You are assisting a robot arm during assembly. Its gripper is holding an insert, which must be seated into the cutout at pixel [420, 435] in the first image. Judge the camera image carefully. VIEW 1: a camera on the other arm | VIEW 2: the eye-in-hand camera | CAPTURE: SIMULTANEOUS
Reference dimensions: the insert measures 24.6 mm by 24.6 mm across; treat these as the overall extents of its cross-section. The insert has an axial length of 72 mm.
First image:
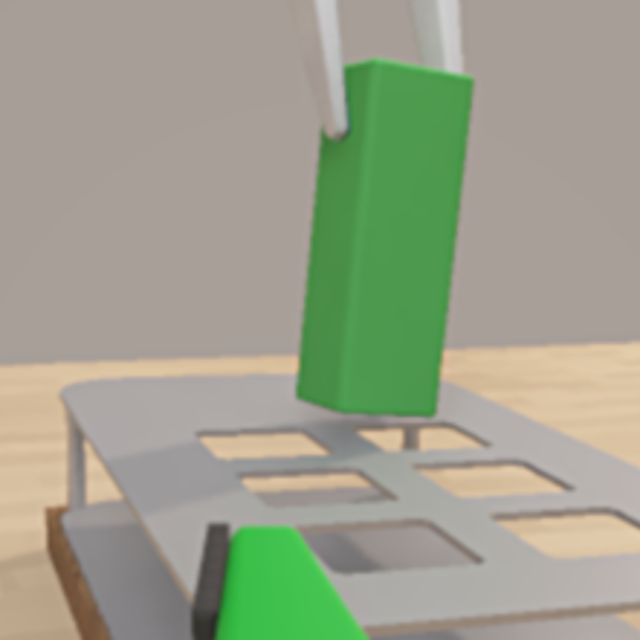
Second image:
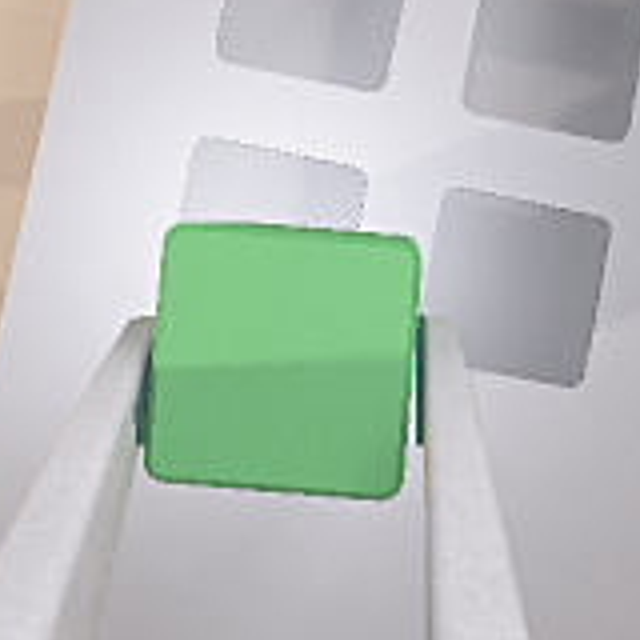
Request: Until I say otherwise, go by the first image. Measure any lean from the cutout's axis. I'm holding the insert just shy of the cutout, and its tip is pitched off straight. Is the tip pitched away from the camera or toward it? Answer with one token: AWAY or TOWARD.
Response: TOWARD
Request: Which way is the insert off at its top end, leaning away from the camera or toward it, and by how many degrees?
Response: Away from the camera, 5.9°
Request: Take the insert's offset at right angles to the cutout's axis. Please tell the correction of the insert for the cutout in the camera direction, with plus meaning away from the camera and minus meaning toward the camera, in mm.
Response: -5.1 mm
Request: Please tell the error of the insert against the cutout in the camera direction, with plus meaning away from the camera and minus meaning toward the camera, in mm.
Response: +5.1 mm
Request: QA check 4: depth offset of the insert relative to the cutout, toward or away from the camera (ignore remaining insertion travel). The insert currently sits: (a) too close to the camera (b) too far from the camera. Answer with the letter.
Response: b
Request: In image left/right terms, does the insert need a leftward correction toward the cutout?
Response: No
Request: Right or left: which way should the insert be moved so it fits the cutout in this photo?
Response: right
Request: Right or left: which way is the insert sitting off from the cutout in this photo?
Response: left
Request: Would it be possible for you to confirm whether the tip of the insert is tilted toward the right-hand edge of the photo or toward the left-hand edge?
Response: It is tilted toward the left-hand edge.
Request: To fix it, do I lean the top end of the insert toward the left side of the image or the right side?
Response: Left side
